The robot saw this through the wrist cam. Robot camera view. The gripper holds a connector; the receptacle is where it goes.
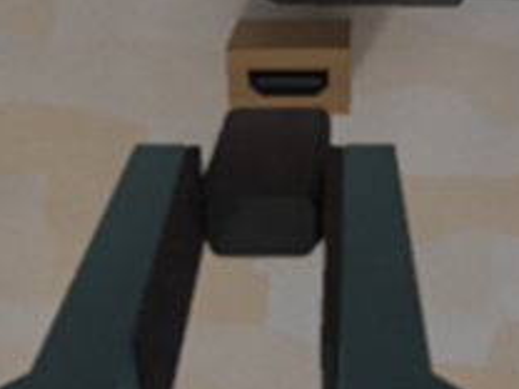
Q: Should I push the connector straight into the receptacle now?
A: Yes. It's lined up and straight, so slide it straight in.
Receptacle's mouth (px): (288, 82)
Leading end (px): (282, 118)
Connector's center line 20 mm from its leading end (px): (273, 163)
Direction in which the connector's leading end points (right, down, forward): [0.00, -0.40, 0.92]
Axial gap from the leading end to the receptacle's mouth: 20 mm
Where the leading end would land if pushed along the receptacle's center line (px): (289, 83)
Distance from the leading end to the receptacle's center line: 0 mm
